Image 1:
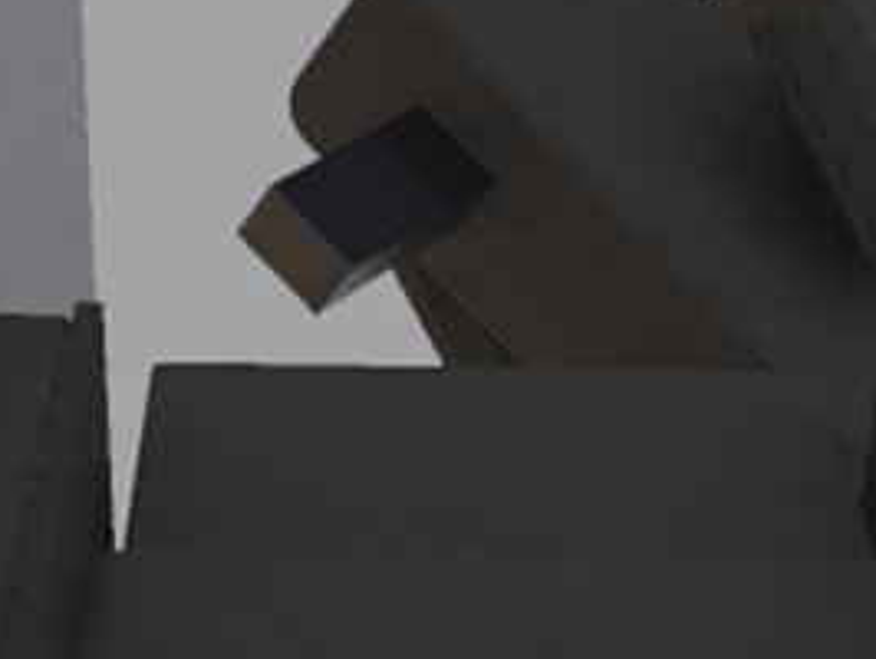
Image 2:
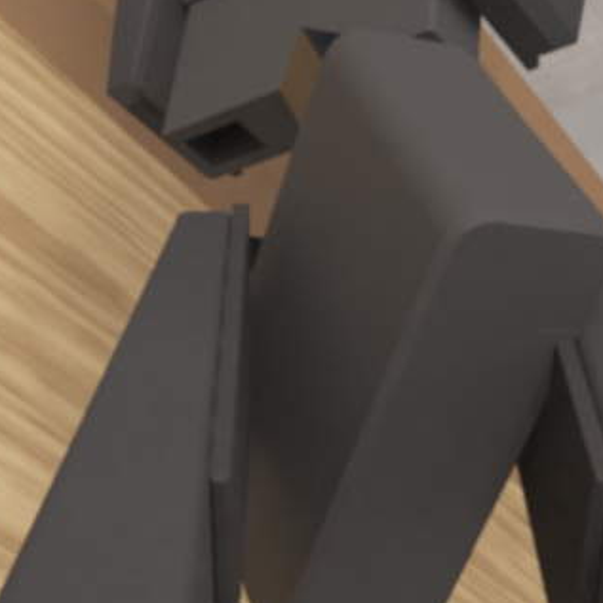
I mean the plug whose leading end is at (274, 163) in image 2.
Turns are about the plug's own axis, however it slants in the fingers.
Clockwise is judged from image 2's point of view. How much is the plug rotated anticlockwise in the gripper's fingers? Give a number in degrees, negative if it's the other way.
-17.5

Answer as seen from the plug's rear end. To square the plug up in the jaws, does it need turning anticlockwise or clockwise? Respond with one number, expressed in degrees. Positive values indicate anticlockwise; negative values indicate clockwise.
17.5

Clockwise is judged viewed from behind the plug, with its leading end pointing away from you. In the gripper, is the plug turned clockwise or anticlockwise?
Clockwise

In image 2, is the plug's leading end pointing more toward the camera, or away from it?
Away

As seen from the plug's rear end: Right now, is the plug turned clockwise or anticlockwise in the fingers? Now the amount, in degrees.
17.5° clockwise

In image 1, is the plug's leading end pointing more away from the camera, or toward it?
Toward
